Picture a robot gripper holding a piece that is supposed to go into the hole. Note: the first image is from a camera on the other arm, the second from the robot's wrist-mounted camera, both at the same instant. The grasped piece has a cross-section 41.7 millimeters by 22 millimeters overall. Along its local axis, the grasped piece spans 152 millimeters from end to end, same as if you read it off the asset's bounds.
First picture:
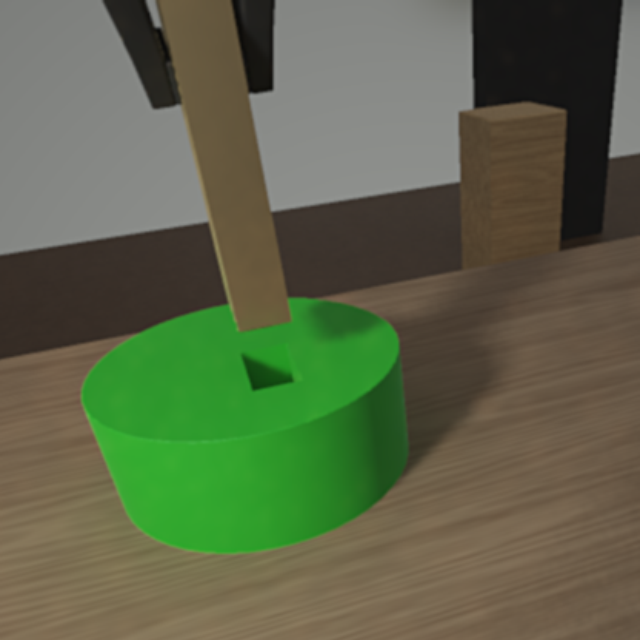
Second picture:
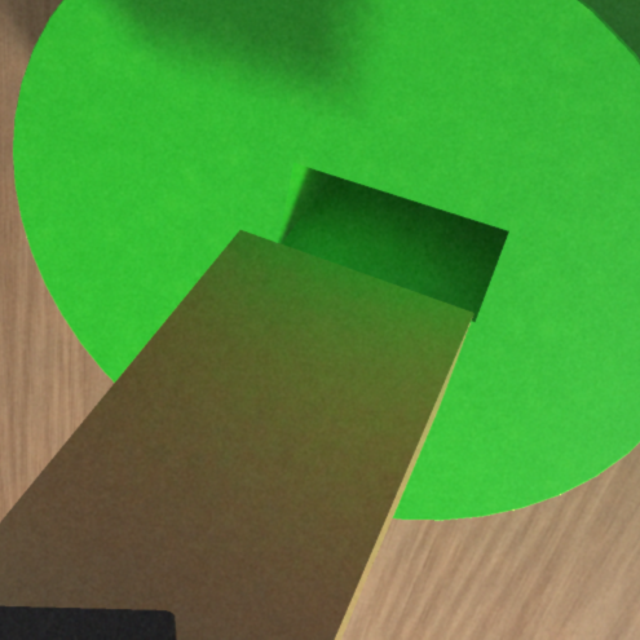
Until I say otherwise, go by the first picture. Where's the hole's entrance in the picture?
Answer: (270, 366)
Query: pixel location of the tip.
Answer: (258, 311)
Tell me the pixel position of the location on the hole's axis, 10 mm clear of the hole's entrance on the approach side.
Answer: (266, 345)
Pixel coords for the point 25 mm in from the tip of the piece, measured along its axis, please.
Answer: (246, 254)
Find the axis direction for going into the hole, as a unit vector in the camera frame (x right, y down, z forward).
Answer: [0.07, 0.82, 0.57]
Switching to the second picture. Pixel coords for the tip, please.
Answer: (340, 314)
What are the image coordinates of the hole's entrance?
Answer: (383, 242)
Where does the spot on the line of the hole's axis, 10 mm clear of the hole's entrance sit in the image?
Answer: (368, 268)
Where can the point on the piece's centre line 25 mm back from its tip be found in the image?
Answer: (289, 399)
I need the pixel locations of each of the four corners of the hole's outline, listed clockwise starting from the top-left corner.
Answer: (293, 162), (509, 231), (475, 322), (276, 251)
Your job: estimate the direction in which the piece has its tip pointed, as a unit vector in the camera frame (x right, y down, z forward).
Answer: [0.51, -0.51, 0.69]
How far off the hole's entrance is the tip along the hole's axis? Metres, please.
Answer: 0.0263 m
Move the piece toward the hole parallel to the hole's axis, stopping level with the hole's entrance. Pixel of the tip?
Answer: (383, 241)
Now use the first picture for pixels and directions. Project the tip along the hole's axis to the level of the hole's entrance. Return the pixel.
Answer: (270, 365)
